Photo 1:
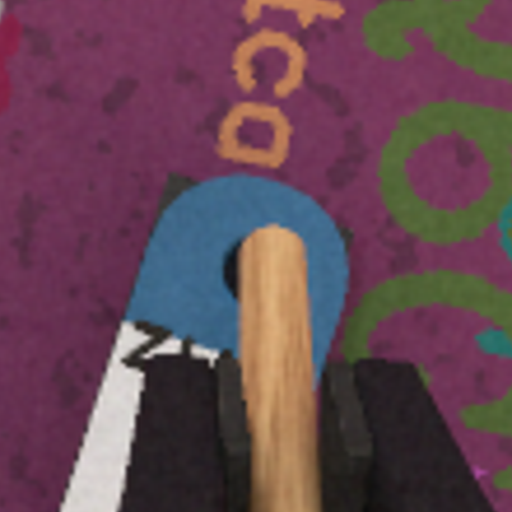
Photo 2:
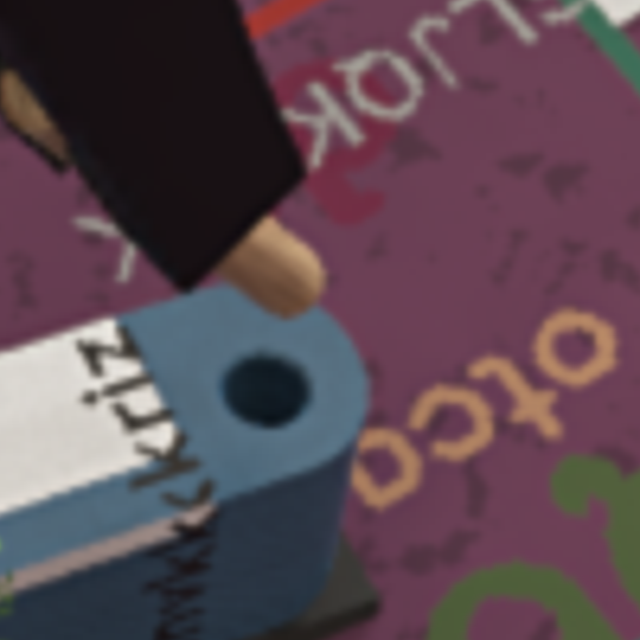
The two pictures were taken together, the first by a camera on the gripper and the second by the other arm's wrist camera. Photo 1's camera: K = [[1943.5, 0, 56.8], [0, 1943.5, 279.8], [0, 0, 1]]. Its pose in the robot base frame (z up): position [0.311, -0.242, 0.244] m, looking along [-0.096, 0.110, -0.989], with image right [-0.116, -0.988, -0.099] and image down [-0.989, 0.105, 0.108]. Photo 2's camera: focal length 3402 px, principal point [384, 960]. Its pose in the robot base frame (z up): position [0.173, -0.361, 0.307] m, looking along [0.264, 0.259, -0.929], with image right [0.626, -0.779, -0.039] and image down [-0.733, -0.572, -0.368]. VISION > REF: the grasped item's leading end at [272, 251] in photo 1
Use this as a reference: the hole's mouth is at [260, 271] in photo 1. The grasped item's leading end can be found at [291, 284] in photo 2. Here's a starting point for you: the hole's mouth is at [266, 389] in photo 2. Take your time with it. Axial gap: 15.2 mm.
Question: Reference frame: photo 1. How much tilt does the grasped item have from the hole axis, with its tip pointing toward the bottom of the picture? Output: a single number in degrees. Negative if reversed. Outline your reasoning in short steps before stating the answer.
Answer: Tip at [272, 251]
30 mm back along its center line: [278, 413]
If it were straight, that would be at [297, 219]
The difference has a component of 190.8 px toward the bottom of the picture
At about 11.5 px/mm, that's 190.8 / 11.5 = 16.6 mm
Its rear end leans asin(16.6 / 30) = 34° that way, so its tip points toward the top of the picture
Answer: -34
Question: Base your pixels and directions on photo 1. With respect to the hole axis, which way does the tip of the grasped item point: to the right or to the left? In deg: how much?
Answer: right, 3 degrees
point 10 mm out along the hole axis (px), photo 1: [267, 263]
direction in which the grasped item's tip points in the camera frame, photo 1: [0.08, -0.49, 0.87]
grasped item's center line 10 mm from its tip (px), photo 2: [253, 254]
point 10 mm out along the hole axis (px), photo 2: [277, 323]
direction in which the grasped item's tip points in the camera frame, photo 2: [0.30, 0.07, 0.95]
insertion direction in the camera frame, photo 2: [-0.13, 0.45, 0.89]
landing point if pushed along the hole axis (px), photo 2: [273, 385]
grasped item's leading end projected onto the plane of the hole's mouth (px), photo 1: [262, 264]
